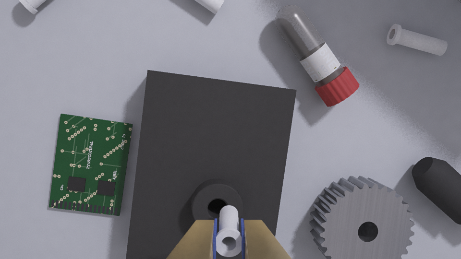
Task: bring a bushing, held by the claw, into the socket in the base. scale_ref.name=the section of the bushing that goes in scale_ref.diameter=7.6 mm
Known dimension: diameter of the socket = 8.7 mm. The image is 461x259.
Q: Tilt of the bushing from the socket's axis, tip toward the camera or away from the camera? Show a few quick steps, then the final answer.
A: Tip at (228, 214)
20 mm back along its center line: (228, 234)
If it were straight, that would be at (234, 230)
The difference has a component of 2.5 px away from the camera
At about 2.6 px/mm, that's 2.5 / 2.6 = 1.0 mm
Its back end leans asin(1.0 / 20) = 3° that way, so its tip points toward the camera
So: Toward
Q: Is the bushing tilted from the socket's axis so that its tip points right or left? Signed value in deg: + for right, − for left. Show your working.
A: Tip at (228, 214)
20 mm back along its center line: (228, 234)
If it were straight, that would be at (234, 230)
The difference has a component of 6.8 px left
At about 2.71 px/mm, that's 6.8 / 2.71 = 2.5 mm
Its back end leans asin(2.5 / 20) = 7° that way, so its tip points right
So: 7
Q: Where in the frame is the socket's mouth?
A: (217, 209)
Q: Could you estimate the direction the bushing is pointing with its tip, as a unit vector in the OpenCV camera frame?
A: [0.00, -0.19, 0.98]
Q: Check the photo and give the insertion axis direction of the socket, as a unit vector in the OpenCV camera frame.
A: [-0.11, -0.11, 0.99]
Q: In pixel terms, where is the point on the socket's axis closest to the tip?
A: (219, 215)
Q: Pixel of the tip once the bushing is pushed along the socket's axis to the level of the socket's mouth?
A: (226, 207)
